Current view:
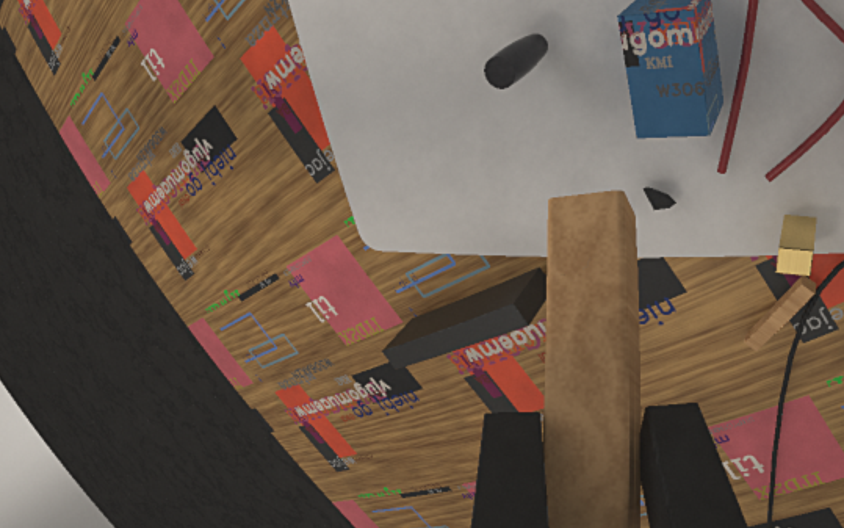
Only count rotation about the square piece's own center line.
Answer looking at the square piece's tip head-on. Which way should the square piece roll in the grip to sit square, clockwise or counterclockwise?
counterclockwise

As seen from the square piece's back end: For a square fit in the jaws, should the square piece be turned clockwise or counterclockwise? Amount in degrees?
20° clockwise

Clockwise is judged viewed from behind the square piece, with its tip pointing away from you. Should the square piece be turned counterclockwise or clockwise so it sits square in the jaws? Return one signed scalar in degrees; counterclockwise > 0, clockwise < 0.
-20
